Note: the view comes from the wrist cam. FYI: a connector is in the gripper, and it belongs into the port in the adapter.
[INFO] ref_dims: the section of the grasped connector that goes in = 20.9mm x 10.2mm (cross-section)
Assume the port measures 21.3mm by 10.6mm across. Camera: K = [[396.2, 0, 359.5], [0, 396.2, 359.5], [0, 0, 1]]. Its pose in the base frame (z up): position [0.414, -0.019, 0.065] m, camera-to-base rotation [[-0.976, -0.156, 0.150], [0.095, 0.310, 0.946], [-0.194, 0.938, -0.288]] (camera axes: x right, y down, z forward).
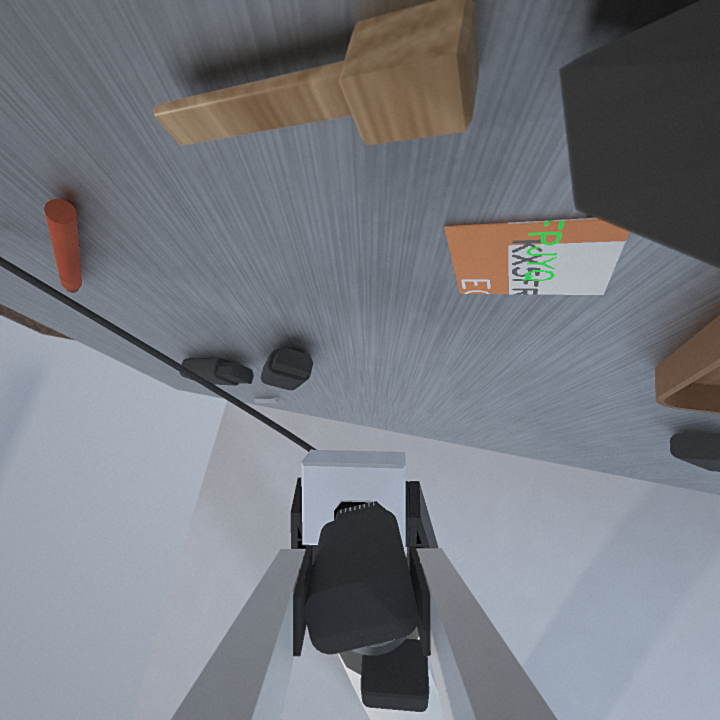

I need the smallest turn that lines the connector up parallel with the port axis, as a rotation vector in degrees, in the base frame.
[-5, 2, 5]
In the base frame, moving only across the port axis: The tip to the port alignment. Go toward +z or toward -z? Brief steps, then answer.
Move to the right ≈ -0.8 mm, along [-1.00, 0.08, 0.03]
Move away from the viewer ≈ 5.8 mm, along [0.06, 0.36, 0.93]
z: -0.8 × 0.03 + 5.8 × 0.93 = 5.4 mm
Final answer: +z
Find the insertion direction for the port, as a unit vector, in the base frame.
[0.06, 0.93, -0.36]
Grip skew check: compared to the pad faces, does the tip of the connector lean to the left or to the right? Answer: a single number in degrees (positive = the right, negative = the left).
0
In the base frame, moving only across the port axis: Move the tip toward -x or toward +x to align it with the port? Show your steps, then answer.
Move to the right ≈ -0.8 mm, along [-1.00, 0.08, 0.03]
Move away from the viewer ≈ 5.8 mm, along [0.06, 0.36, 0.93]
x: -0.8 × -1.0 + 5.8 × 0.06 = 1.1 mm
Final answer: +x
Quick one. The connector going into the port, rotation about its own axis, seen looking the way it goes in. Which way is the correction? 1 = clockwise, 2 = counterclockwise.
1
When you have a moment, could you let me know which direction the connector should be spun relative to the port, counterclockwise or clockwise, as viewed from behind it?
Clockwise
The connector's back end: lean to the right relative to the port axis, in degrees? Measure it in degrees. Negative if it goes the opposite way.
5
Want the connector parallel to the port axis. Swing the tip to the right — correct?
Yes
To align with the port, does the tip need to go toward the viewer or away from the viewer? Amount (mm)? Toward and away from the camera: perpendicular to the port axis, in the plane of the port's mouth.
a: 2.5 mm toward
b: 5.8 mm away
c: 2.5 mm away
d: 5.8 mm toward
b
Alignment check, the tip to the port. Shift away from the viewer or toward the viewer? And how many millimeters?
Away, 5.8 mm
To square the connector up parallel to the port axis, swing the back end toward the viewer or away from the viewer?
Away
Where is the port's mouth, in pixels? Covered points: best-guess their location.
[359, 514]
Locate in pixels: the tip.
[360, 518]
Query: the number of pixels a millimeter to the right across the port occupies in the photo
2.4
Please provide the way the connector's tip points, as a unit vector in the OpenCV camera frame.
[0.00, 0.01, 1.00]
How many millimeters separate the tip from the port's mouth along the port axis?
15.3 mm
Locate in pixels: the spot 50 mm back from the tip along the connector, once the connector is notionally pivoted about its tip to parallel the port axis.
[341, 609]
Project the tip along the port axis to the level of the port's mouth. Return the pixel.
[364, 501]
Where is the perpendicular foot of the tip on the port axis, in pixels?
[355, 532]
